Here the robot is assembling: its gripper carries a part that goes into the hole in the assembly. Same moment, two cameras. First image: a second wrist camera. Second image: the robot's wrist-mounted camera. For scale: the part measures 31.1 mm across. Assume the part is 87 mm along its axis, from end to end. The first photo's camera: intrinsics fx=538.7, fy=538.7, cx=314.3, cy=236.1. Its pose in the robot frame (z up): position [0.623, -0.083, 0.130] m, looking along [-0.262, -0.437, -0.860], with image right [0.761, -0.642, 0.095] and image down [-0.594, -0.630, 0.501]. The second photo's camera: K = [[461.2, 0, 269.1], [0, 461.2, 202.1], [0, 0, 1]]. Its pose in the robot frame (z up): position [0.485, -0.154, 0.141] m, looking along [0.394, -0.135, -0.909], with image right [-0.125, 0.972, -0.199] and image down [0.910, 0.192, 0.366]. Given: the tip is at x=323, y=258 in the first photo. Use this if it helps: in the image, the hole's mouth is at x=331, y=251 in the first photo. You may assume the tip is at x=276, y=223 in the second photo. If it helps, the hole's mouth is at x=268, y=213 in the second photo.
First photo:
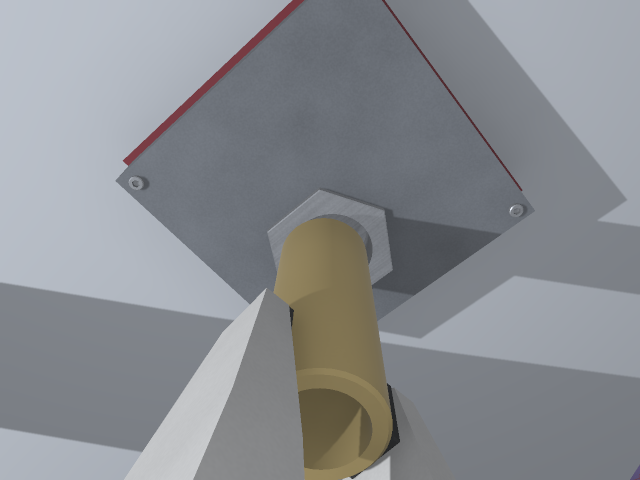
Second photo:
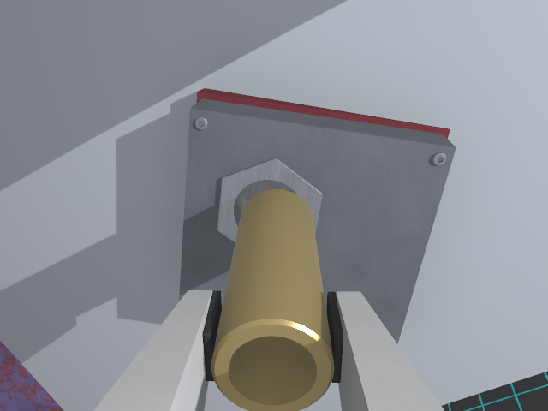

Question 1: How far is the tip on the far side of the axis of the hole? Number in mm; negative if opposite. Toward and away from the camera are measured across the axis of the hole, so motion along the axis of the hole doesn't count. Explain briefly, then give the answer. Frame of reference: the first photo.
The first photo: tip at x=323, y=258, hole at x=331, y=251
The second photo: tip at x=276, y=223, hole at x=268, y=213
Let g be the gap along the axis, d the offset away from the first photo's camera, and s the offset to the right in the first photo
s ≈ -3.0 mm
In the first photo it looks 1.9 mm out along the axis: 0.46 g + 0.89 d + 0.01 s = 1.9
In the second photo it looks 3.4 mm out along the axis: 0.42 g - 0.44 d + 0.8 s = 3.4
Solving: g = 10.4 mm, d = -3.2 mm
Answer: -3.2

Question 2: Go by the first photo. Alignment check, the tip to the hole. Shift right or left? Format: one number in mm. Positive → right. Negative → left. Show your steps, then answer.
Tip at x=323, y=258, hole at x=331, y=251
Gap along the axis ≈ 10.5 mm
Pushed straight in, it lands at x=322, y=245
Its miss has a component of 7.9 px left
Scale that way ≈ 2.62 px/mm
Offset = 7.9 / 2.62 = 3.0 mm
Answer: 3.0

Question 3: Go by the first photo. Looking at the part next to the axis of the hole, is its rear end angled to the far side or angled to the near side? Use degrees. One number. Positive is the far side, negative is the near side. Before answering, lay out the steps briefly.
Tip at x=323, y=258
50 mm back along its center line: x=322, y=334
If it were straight, that would be at x=331, y=342
The difference has a component of 8.4 px to the near side
At about 2.94 px/mm, that's 8.4 / 2.94 = 2.9 mm
Its rear end leans asin(2.9 / 50) = 3° that way, so its tip points to the far side
Answer: -3

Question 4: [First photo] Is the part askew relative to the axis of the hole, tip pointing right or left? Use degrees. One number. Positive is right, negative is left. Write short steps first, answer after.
Tip at x=323, y=258
50 mm back along its center line: x=322, y=334
If it were straight, that would be at x=331, y=342
The difference has a component of 8.6 px left
At about 3.59 px/mm, that's 8.6 / 3.59 = 2.4 mm
Its rear end leans asin(2.4 / 50) = 3° that way, so its tip points right
Answer: 3

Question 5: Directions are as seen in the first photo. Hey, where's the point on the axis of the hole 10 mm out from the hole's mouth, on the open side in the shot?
x=332, y=264

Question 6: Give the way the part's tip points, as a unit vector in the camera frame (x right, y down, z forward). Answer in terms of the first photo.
[0.02, -0.39, 0.92]

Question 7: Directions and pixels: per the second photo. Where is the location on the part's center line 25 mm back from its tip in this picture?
x=275, y=251

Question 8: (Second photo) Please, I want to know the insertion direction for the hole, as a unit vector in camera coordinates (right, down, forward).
[0.10, -0.38, 0.92]

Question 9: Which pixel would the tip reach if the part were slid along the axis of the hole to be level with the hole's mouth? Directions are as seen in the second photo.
x=278, y=213

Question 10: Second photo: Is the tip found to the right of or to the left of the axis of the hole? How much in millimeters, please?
4.3 mm right

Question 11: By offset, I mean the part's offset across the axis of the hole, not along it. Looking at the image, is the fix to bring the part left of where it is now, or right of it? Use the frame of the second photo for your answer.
The fix is to bring it left.

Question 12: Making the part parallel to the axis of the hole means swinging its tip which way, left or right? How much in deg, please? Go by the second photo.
4 degrees right

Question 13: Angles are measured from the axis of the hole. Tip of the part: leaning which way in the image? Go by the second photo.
Left
